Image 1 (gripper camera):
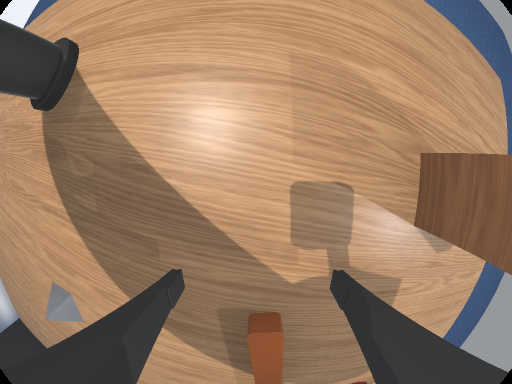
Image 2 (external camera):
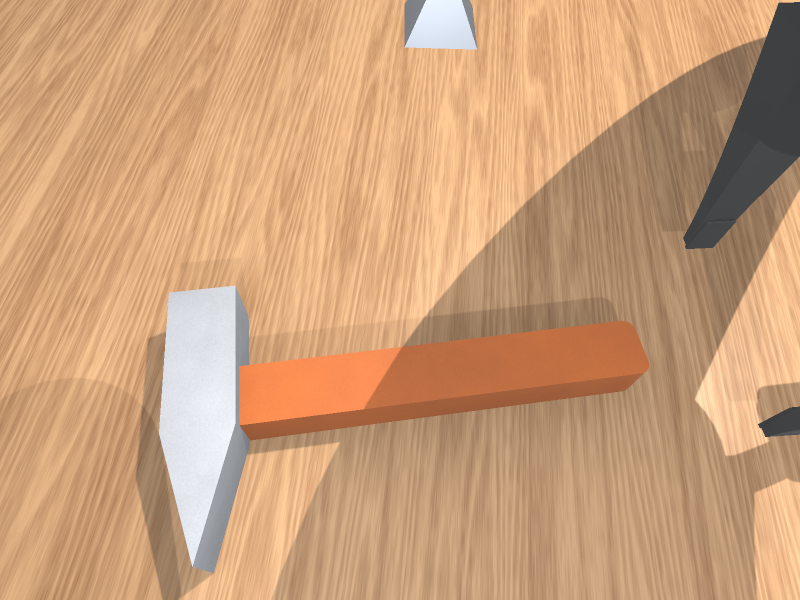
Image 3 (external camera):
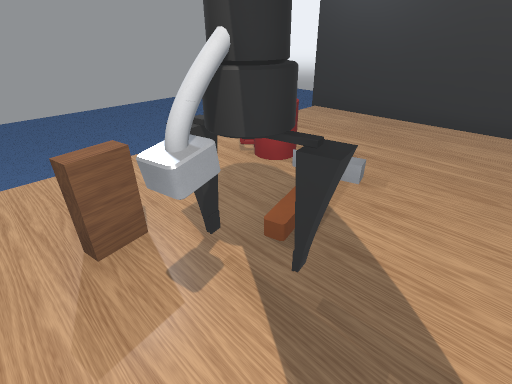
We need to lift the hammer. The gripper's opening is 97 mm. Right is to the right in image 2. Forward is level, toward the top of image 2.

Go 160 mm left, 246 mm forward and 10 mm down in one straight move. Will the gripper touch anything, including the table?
Yes.
